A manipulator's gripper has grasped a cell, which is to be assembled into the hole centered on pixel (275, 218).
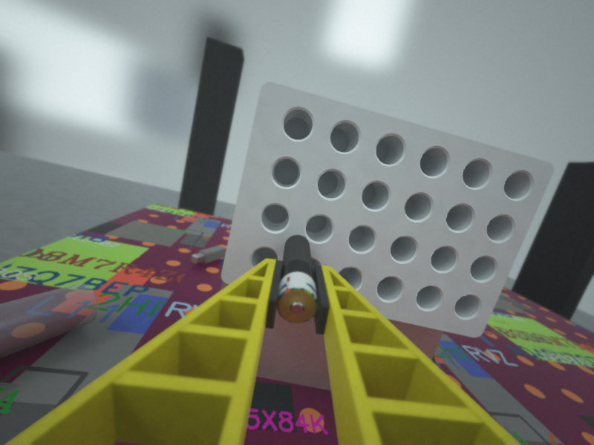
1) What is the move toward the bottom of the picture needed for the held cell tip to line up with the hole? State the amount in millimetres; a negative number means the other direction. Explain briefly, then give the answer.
Tip at [297, 246], hole at [275, 218]
Gap along the axis ≈ 0.5 mm
Pushed straight in, it lands at [297, 246]
Its miss has a component of 27.8 px toward the bottom of the picture
Scale that way ≈ 2.33 px/mm
Offset = 27.8 / 2.33 = 11.9 mm
Answer: -11.9

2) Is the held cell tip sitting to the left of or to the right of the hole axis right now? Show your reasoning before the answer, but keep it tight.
Tip at [297, 246], hole at [275, 218]
Gap along the axis ≈ 0.5 mm
Pushed straight in, it lands at [297, 246]
Its miss has a component of 21.8 px to the right
Scale that way ≈ 2.41 px/mm
Offset = 21.8 / 2.41 = 9.0 mm
Answer: Right

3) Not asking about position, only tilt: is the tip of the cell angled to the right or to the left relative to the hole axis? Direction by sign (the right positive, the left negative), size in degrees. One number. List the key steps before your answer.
Tip at [297, 246]
30 mm back along its center line: [297, 280]
If it were straight, that would be at [300, 275]
The difference has a component of 3.6 px to the left
At about 3.27 px/mm, that's 3.6 / 3.27 = 1.1 mm
Its rear end leans asin(1.1 / 30) = 2° that way, so its tip points to the right
Answer: +2

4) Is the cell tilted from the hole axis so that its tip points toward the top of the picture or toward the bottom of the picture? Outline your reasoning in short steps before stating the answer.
Tip at [297, 246]
30 mm back along its center line: [297, 280]
If it were straight, that would be at [300, 275]
The difference has a component of 5.4 px toward the bottom of the picture
At about 3.06 px/mm, that's 5.4 / 3.06 = 1.8 mm
Its rear end leans asin(1.8 / 30) = 3° that way, so its tip points toward the top of the picture
Answer: Up

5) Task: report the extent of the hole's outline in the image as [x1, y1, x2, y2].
[261, 205, 288, 231]

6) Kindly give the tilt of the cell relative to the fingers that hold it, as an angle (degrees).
0 deg

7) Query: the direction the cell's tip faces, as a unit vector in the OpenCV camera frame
[0.00, -0.26, 0.97]

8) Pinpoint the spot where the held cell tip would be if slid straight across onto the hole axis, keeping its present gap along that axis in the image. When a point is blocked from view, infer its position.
[275, 218]

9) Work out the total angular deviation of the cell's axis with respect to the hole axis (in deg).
4 deg
